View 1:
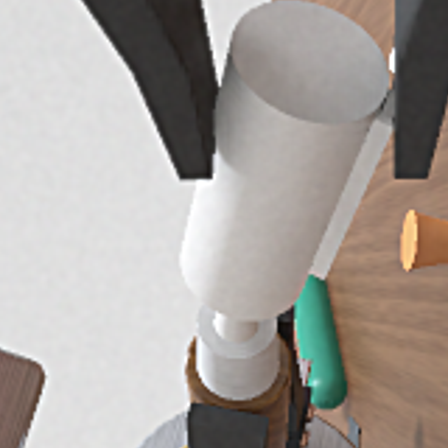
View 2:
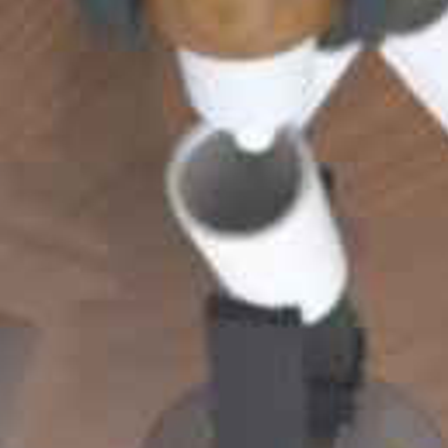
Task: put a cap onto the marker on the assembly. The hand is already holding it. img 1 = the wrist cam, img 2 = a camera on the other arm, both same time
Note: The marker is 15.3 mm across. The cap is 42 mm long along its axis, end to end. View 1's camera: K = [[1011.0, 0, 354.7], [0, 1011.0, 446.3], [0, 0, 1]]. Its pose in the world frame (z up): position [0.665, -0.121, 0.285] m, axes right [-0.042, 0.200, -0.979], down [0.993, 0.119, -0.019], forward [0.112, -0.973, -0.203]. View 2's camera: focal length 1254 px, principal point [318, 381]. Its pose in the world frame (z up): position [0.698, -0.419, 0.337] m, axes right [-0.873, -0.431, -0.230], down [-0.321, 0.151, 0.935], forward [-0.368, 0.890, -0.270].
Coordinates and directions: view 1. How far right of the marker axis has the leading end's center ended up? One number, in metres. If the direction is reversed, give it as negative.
+0.001

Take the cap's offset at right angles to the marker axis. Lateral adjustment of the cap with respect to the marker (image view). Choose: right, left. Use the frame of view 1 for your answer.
Left

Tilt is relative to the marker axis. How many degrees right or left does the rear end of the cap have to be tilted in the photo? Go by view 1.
12° left.

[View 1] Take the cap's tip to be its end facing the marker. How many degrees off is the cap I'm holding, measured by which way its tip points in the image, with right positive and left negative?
-12°

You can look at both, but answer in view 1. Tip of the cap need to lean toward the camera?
No

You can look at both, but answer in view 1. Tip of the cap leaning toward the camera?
Yes

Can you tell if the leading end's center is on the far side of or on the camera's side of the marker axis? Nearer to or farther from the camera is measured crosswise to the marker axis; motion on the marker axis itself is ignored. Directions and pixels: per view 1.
camera's side

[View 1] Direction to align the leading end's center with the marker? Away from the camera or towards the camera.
away
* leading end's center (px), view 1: [243, 268]
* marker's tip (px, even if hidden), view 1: [235, 292]
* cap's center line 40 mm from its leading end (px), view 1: [307, 71]
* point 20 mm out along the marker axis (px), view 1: [233, 222]
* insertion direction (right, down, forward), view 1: [-0.09, 0.36, 0.93]
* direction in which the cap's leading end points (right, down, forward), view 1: [-0.28, 0.42, 0.86]
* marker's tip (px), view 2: [254, 133]
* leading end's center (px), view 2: [239, 174]
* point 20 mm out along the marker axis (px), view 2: [261, 218]
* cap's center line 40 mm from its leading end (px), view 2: [285, 266]
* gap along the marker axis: 0.012 m
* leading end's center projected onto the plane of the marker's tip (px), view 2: [233, 120]
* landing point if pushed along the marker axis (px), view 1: [244, 307]
